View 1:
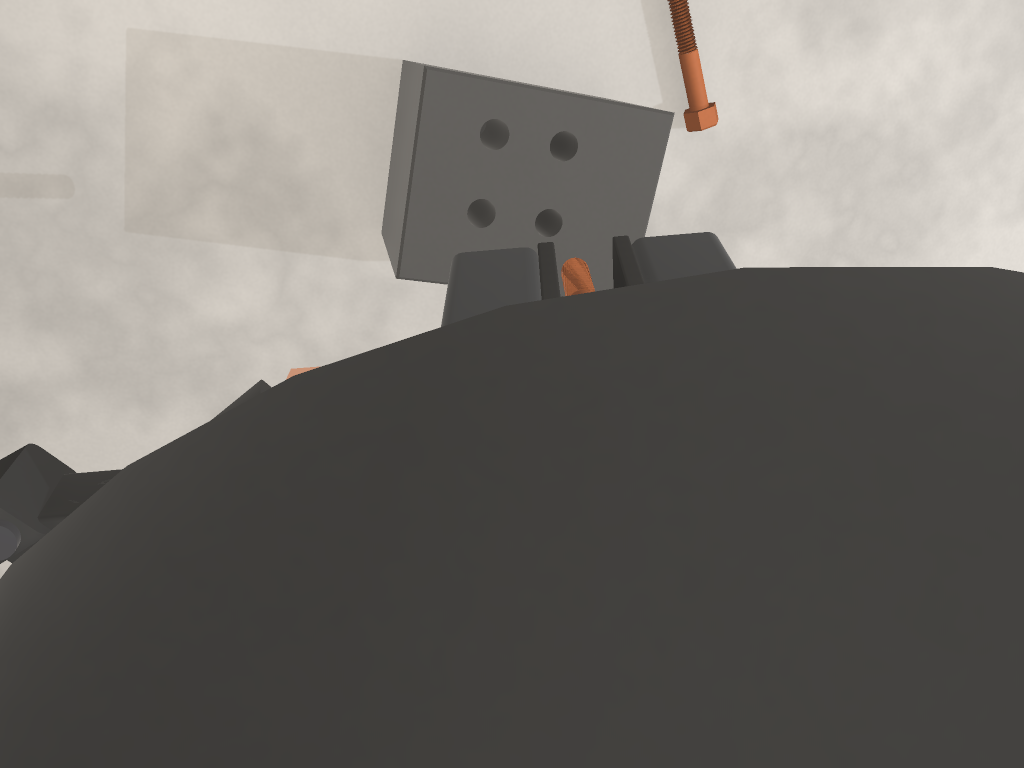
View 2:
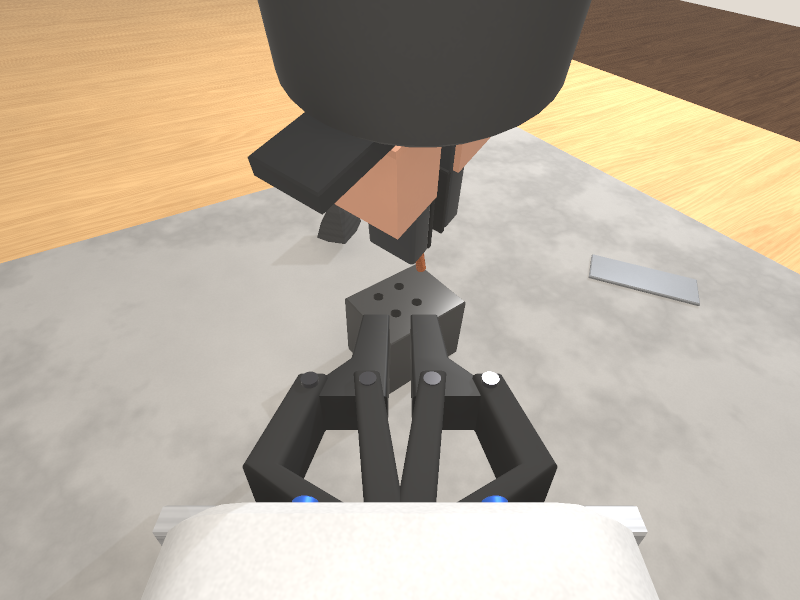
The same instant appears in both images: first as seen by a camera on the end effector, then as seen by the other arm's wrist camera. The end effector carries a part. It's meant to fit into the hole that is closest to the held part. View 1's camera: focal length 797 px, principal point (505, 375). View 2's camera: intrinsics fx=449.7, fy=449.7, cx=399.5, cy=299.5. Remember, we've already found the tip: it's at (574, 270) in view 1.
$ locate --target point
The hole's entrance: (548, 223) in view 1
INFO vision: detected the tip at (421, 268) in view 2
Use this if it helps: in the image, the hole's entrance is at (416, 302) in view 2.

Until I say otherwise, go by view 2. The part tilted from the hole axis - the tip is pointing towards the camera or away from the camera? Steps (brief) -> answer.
If it were straight, the part would be seen about 50° from end-on
It's seen about 40° from end-on
Its back end leans 50 - 40 = 10° towards the camera, so its tip points away from the camera
=> away
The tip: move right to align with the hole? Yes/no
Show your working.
Tip at (421, 268), hole at (416, 302)
Gap along the axis ≈ 21.8 mm
Pushed straight in, it lands at (417, 306)
Its miss has a component of 1.4 px right
Scale that way ≈ 2.28 px/mm
Offset = 1.4 / 2.28 = 0.6 mm
=> no
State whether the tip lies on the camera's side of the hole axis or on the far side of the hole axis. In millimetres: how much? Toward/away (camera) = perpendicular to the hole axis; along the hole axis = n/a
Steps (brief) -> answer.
View 2: tip at (421, 268), hole at (416, 302)
View 1: tip at (574, 270), hole at (548, 223)
Let g be the gap along the axis, d the offset away from view 2's camera, and s the offset to the right in view 2
s ≈ 0.6 mm
In view 2 it looks 13.6 mm out along the axis: 0.71 g + 0.7 d = 13.6
In view 1 it looks 2.9 mm across the axis (down is positive): -0.97 d + 0.25 s = 2.9
Solving: g = 22.0 mm, d = -2.8 mm
=> camera's side, 2.8 mm
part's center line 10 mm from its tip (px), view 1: (579, 290)
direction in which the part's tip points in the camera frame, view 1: [0.02, -0.38, 0.92]
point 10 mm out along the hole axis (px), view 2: (418, 285)
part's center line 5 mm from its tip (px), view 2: (420, 260)
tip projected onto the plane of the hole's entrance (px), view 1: (537, 236)
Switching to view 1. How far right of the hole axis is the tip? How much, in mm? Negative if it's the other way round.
-1.9
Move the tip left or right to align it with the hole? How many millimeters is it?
right, 1.9 mm
